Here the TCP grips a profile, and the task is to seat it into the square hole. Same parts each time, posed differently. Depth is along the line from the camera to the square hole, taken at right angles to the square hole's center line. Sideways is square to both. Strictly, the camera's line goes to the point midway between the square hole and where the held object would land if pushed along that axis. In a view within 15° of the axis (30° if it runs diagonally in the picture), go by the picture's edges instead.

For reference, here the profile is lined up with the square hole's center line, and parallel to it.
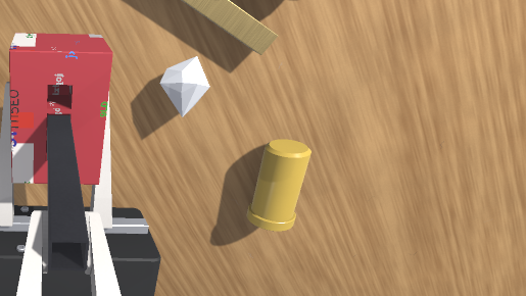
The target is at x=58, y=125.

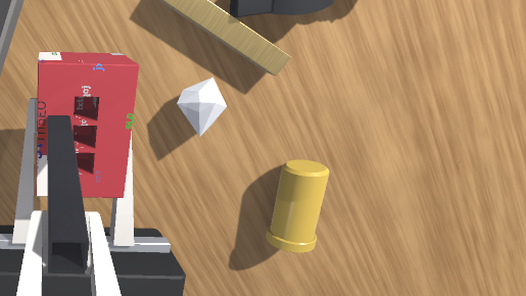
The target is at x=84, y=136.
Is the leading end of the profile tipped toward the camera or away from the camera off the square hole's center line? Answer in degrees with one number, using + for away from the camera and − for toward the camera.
-5.4

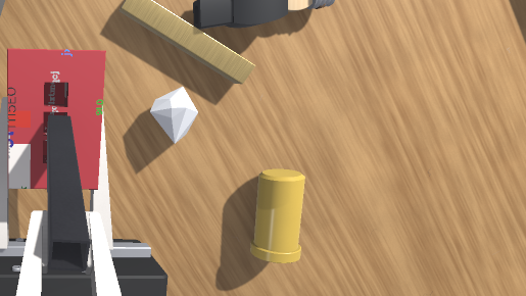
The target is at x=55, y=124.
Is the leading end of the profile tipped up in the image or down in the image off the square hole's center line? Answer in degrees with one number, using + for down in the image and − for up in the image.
-14.7

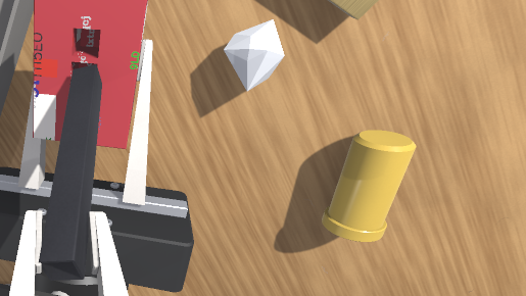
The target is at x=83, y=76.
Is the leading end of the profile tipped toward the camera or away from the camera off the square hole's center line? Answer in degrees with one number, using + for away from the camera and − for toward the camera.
-14.8

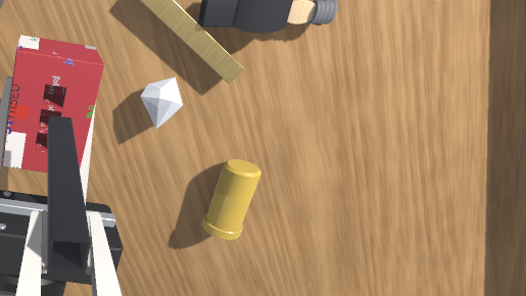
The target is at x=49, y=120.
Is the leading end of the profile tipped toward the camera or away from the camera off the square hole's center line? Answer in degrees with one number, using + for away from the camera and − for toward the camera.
0.5

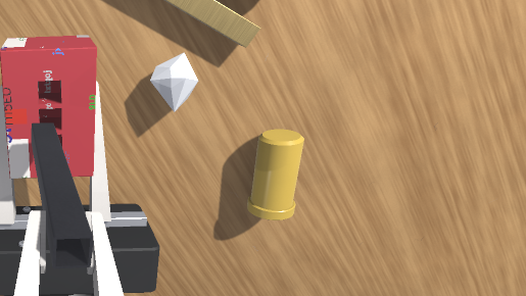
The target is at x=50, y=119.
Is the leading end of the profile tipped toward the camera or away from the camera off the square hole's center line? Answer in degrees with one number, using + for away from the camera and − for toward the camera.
0.1

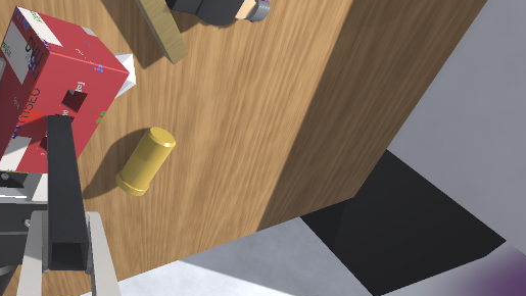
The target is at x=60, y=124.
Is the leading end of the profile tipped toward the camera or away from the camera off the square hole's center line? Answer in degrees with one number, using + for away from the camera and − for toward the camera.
26.0

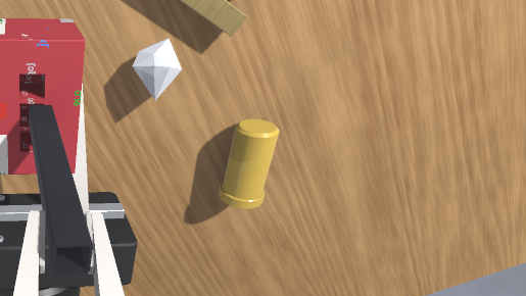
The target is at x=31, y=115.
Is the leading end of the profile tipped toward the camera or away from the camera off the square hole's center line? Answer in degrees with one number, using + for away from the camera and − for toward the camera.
-1.1
